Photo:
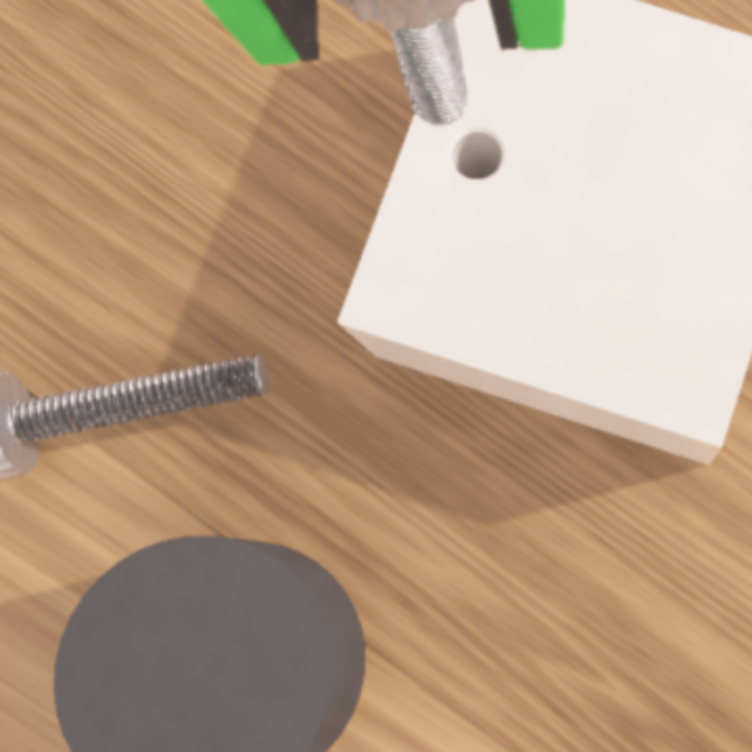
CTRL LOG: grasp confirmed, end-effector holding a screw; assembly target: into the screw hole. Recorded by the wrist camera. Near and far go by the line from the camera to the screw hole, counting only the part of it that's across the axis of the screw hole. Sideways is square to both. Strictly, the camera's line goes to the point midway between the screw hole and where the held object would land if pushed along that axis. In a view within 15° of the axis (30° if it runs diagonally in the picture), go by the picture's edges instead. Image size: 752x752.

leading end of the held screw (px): (440,100)
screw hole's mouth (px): (476,154)
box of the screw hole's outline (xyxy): [450, 130, 501, 178]
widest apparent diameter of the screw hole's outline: 51 px
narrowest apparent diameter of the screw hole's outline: 48 px
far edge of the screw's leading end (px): (430,75)
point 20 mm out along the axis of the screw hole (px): (461,113)
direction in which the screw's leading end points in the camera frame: [-0.08, 0.17, 0.98]
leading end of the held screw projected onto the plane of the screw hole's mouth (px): (475,187)
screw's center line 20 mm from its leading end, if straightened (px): (417,42)

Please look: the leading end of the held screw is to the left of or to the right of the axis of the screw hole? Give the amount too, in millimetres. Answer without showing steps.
2 mm left

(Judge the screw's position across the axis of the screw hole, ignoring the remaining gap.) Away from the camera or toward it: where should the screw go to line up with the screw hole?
Away from it

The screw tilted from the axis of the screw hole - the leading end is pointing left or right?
left

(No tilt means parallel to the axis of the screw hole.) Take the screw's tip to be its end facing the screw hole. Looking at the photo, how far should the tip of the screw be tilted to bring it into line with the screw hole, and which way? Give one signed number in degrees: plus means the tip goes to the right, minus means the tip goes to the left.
3°
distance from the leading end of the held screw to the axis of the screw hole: 6 mm
